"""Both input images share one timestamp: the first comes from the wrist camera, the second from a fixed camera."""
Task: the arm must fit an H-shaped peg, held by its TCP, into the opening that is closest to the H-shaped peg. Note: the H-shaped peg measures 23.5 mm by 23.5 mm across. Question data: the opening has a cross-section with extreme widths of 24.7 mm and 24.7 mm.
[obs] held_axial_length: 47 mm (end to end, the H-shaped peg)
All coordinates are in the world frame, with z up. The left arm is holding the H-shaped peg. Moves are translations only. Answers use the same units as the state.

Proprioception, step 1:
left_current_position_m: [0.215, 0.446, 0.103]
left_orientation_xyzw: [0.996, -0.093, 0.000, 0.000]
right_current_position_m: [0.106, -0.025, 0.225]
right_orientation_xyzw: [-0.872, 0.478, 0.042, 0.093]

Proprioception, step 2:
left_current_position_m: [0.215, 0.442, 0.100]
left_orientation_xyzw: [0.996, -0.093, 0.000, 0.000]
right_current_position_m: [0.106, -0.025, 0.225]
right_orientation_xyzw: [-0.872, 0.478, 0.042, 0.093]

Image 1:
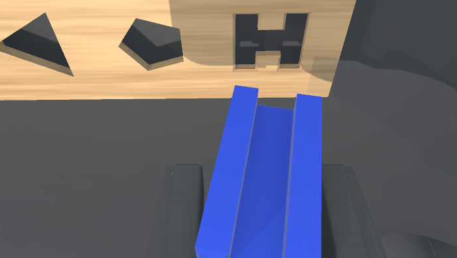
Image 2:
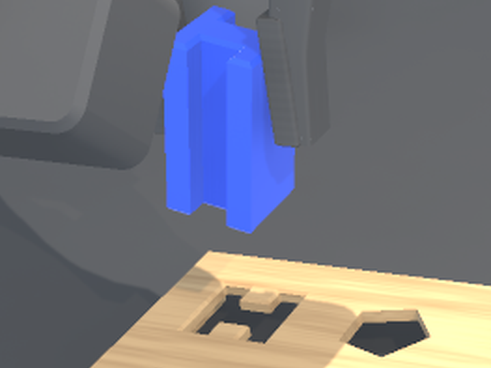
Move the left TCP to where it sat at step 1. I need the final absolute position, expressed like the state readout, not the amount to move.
[0.215, 0.446, 0.103]
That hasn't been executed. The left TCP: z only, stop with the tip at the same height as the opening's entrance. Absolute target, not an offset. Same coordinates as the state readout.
[0.215, 0.442, 0.067]
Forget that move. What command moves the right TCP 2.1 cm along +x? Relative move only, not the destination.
[0.021, 0.000, 0.000]
